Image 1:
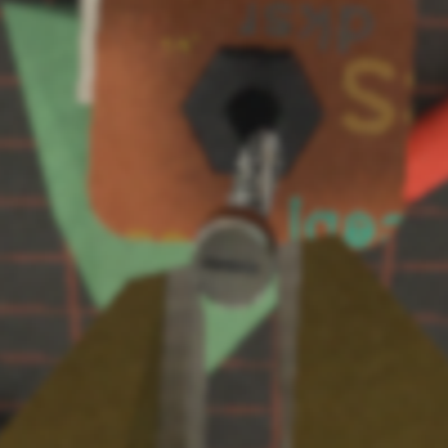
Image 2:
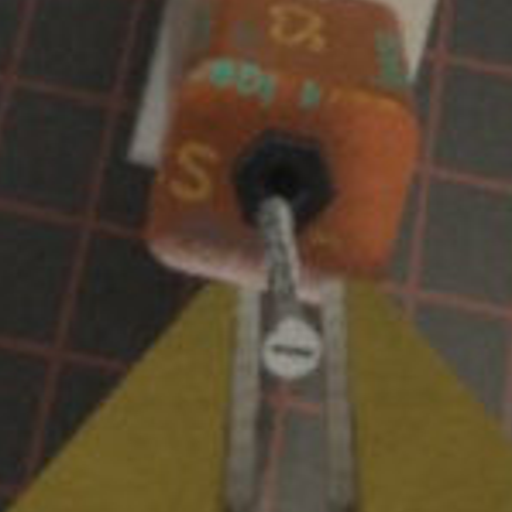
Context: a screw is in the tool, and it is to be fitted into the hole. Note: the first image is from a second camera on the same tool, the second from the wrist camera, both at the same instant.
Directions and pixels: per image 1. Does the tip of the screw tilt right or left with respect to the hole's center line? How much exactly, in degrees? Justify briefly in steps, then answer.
Tip at (264, 152)
10 mm back along its center line: (246, 215)
If it were straight, that would be at (265, 234)
The difference has a component of 19.2 px left
At about 14.27 px/mm, that's 19.2 / 14.27 = 1.3 mm
Its rear end leans asin(1.3 / 10) = 7° that way, so its tip points right
Answer: Right, 7°
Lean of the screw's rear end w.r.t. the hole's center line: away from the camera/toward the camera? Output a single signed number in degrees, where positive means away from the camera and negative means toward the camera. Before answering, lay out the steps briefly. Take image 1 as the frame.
Tip at (264, 152)
10 mm back along its center line: (246, 215)
If it were straight, that would be at (265, 234)
The difference has a component of 17.2 px toward the camera
At about 14.19 px/mm, that's 17.2 / 14.19 = 1.2 mm
Its rear end leans asin(1.2 / 10) = 7° that way, so its tip points away from the camera
Answer: -7
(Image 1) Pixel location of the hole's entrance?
(253, 116)
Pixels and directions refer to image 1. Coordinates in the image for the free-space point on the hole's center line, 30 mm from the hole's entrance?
(254, 384)
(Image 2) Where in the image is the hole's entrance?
(282, 187)
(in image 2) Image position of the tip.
(274, 212)
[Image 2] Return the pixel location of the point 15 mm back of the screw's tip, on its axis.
(290, 332)
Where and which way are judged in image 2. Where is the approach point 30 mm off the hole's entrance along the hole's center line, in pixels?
(279, 393)
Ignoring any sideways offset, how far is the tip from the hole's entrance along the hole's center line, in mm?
4.7 mm
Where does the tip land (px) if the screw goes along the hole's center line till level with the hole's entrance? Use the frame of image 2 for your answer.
(274, 185)
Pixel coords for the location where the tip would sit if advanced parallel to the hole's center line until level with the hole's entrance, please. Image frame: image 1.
(263, 117)
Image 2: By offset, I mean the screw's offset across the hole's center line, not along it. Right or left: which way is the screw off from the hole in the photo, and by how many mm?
Left, 0.8 mm
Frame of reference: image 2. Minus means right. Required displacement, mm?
-0.8 mm
